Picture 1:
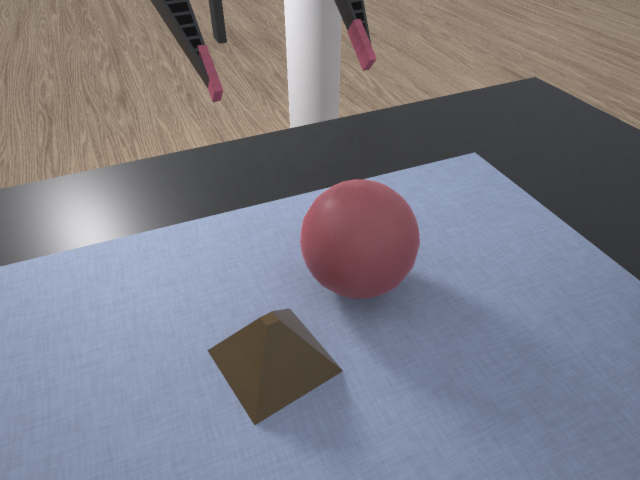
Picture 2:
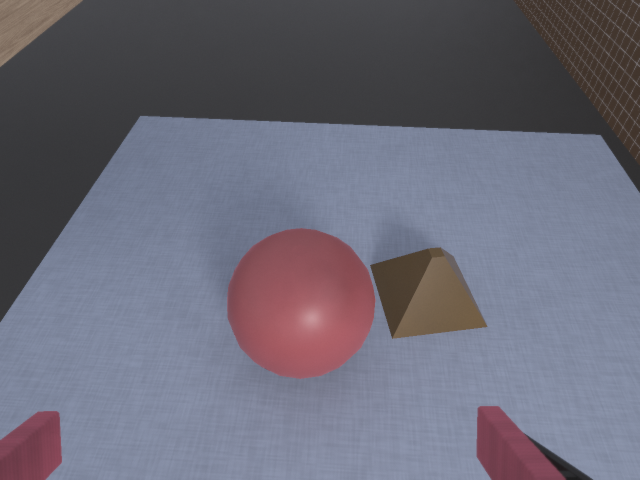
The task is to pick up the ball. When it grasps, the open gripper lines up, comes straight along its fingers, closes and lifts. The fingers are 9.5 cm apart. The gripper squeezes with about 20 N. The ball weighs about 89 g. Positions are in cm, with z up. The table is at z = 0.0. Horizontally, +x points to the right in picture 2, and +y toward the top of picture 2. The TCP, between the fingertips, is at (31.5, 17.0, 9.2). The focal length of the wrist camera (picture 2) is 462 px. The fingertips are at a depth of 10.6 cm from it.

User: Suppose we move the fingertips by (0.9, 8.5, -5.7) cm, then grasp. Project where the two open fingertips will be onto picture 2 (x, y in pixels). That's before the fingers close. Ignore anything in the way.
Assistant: (207, 298) and (419, 296)

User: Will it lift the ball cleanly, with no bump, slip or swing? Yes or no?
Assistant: Yes
